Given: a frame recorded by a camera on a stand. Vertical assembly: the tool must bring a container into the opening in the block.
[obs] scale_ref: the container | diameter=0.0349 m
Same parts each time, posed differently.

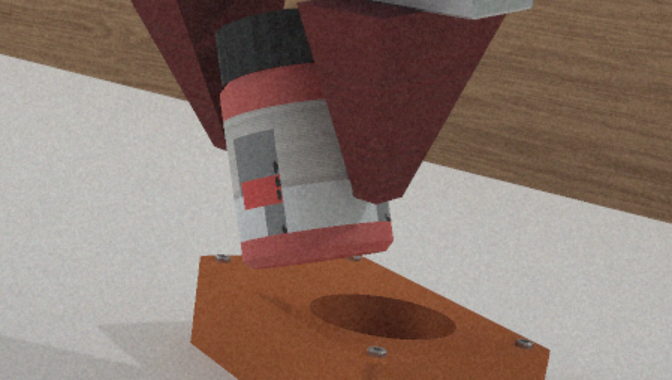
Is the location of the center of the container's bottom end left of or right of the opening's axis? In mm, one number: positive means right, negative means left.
-16.6
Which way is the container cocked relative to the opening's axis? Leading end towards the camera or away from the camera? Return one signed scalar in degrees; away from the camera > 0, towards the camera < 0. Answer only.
-15
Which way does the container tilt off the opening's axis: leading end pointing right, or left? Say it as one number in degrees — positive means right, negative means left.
16
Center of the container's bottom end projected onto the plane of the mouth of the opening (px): (310, 322)
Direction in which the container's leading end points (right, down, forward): [0.14, 0.99, 0.00]
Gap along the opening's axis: 15.0 mm

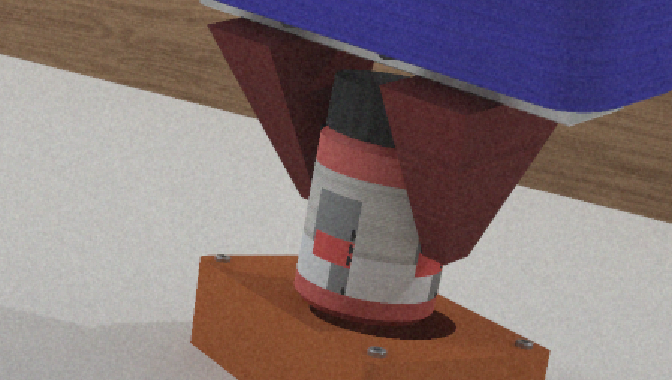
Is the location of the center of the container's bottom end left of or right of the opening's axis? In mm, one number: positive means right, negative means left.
-5.4
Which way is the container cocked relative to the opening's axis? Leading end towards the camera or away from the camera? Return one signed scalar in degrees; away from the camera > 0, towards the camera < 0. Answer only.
3
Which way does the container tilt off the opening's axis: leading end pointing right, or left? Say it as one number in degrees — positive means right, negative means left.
-2
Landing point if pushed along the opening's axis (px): (361, 306)
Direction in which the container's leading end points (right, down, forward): [-0.17, 0.93, 0.31]
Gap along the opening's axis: 1.2 mm

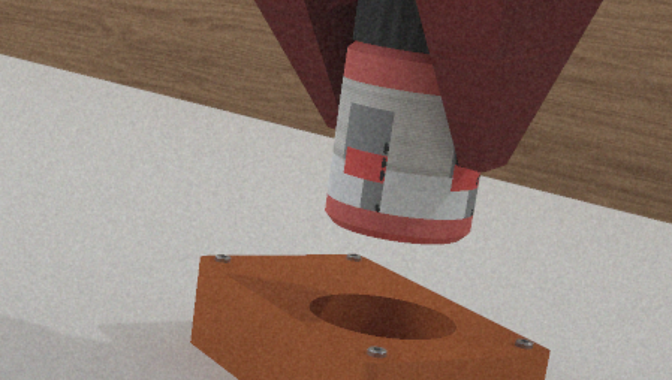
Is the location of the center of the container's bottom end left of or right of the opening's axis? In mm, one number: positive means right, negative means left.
0.0
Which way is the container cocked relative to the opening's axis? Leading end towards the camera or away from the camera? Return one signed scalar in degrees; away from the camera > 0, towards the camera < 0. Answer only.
0
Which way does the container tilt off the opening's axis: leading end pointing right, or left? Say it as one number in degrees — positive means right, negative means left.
0
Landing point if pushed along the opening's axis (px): (382, 315)
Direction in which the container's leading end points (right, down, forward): [-0.13, 0.96, 0.27]
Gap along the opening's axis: 22.1 mm

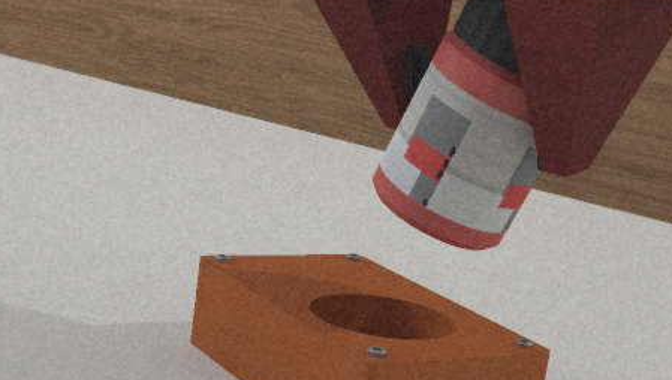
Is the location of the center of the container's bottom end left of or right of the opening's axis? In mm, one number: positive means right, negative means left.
8.3
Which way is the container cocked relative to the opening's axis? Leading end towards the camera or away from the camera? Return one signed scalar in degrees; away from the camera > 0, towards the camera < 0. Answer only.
8
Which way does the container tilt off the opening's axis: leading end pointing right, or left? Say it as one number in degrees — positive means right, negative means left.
-18
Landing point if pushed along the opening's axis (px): (417, 311)
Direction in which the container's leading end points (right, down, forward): [-0.42, 0.82, 0.40]
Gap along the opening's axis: 24.7 mm

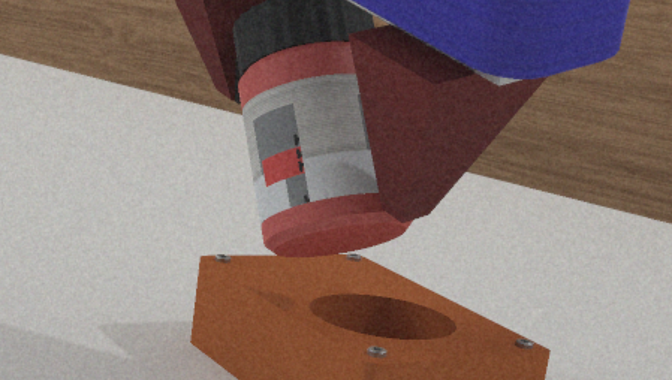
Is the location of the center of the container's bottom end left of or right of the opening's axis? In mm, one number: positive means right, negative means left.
-12.5
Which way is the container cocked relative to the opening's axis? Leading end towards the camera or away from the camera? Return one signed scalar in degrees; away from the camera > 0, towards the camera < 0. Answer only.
-24
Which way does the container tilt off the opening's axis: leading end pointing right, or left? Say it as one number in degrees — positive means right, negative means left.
18
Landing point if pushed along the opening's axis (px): (328, 321)
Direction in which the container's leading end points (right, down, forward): [0.16, 0.97, -0.15]
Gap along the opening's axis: 19.6 mm

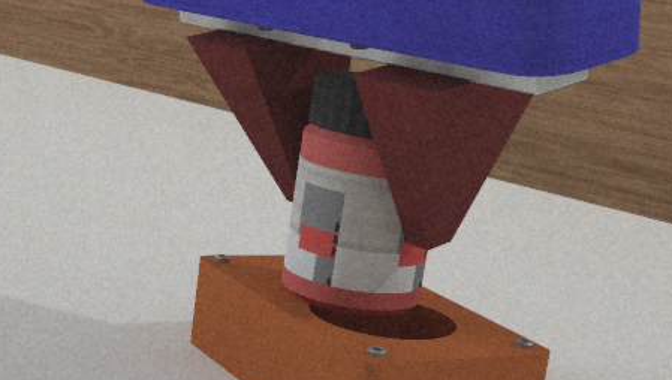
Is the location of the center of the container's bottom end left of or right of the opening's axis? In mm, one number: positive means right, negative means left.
-8.9
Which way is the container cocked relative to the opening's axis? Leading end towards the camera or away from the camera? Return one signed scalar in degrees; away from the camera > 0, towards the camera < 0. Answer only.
0
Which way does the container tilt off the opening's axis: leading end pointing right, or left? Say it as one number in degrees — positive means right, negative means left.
-1
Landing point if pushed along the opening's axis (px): (348, 298)
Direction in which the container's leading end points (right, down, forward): [-0.15, 0.95, 0.26]
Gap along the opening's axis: 0.4 mm

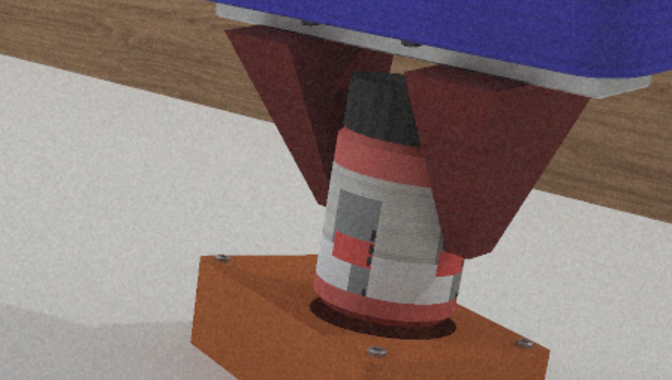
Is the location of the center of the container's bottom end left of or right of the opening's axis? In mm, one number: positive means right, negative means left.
-0.4
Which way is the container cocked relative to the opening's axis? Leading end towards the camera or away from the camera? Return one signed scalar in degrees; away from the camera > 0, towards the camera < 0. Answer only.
1
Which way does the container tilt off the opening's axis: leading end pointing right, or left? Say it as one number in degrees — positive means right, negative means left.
-1
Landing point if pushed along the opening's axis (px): (381, 312)
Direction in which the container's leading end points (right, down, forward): [-0.15, 0.95, 0.29]
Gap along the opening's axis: 1.8 mm

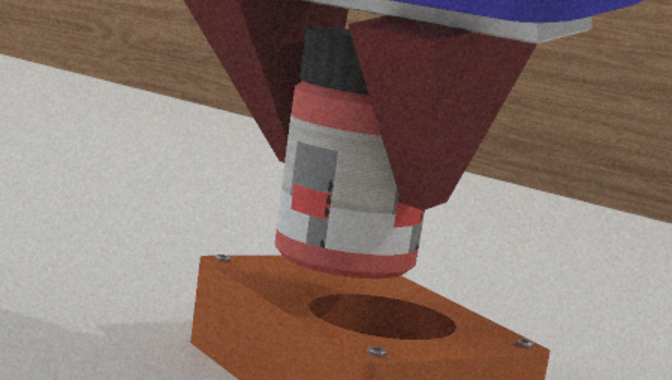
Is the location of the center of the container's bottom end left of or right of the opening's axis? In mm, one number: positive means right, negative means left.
-11.2
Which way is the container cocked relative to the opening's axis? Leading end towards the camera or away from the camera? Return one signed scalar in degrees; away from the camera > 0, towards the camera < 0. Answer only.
0
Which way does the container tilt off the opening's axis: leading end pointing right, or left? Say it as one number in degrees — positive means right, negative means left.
0
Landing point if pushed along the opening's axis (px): (337, 303)
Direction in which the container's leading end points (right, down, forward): [-0.13, 0.96, 0.27]
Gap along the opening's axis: 11.0 mm
